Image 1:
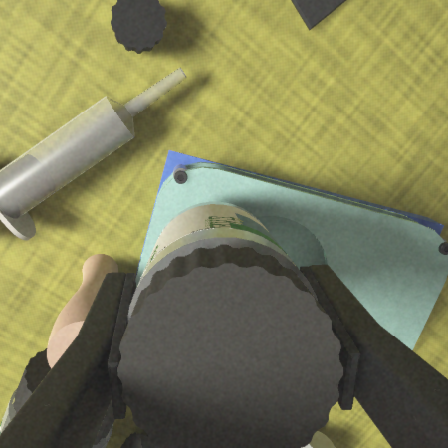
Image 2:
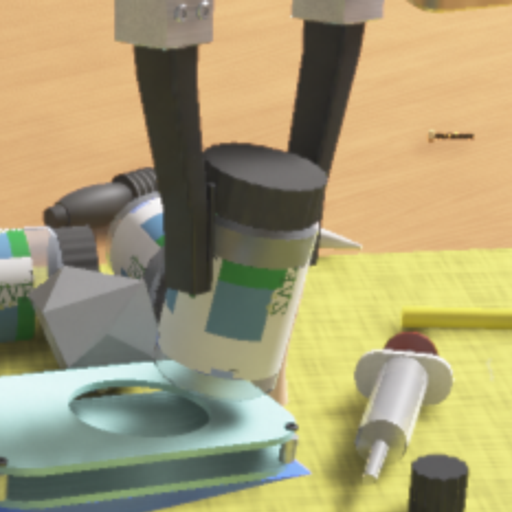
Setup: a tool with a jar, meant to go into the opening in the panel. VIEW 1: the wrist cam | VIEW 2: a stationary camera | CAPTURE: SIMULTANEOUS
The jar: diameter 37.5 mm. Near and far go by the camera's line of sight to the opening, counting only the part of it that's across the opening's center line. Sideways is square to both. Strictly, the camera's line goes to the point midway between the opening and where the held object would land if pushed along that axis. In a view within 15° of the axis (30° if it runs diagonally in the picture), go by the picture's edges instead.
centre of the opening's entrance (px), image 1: [265, 275]
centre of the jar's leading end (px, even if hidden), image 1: [214, 259]
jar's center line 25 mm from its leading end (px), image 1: [217, 286]
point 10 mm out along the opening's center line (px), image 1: [271, 288]
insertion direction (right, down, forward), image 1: [-0.01, -0.26, 0.97]
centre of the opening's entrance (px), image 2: [139, 407]
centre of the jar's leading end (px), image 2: [212, 375]
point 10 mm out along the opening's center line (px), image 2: [142, 375]
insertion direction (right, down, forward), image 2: [-0.07, 0.87, 0.48]
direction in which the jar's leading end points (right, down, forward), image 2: [-0.18, 0.83, 0.52]
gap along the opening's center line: 1.0 cm
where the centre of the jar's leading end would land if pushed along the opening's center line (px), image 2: [208, 406]
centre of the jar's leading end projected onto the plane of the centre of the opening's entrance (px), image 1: [211, 248]
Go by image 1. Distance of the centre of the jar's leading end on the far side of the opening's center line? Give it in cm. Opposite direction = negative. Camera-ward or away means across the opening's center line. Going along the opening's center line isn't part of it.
-1.6
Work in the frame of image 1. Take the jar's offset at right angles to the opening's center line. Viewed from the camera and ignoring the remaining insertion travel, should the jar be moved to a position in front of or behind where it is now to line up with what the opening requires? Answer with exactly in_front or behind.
behind
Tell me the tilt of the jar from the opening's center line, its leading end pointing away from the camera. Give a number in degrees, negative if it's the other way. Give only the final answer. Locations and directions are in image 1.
7
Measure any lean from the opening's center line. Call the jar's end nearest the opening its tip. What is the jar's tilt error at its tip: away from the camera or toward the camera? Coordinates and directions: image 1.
The tip is off by 7° away from the camera.
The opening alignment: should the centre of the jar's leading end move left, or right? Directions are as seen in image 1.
right
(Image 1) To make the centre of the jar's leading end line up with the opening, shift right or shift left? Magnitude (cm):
1.4 cm right
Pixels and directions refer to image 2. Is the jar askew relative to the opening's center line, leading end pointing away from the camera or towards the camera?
away
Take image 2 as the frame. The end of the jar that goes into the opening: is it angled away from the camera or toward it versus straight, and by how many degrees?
Away from the camera, 3°
